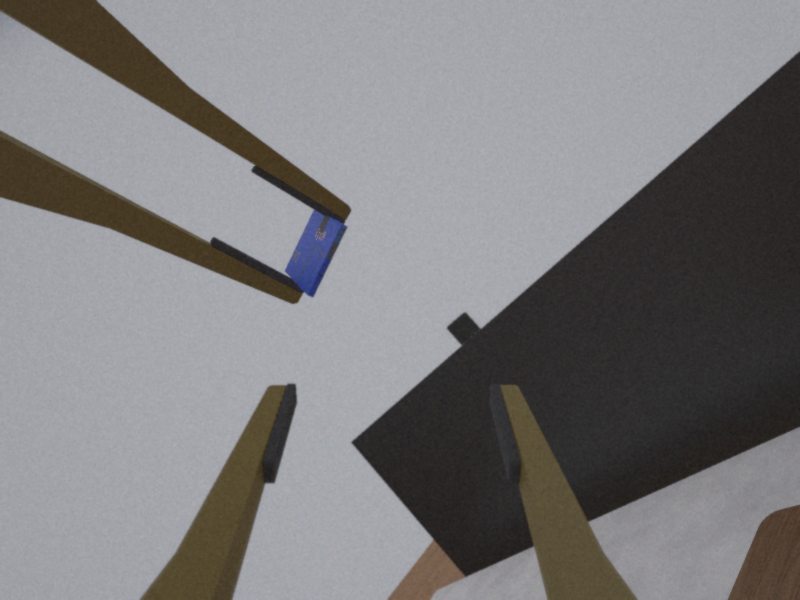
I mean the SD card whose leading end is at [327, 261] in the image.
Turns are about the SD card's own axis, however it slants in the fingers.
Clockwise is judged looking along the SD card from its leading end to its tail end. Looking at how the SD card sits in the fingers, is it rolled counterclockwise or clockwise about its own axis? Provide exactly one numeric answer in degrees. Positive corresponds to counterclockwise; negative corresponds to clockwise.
5
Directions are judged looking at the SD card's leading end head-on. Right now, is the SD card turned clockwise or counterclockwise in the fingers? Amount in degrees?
Counterclockwise, 5°
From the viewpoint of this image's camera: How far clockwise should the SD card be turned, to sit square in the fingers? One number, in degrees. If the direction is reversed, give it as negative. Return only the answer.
5
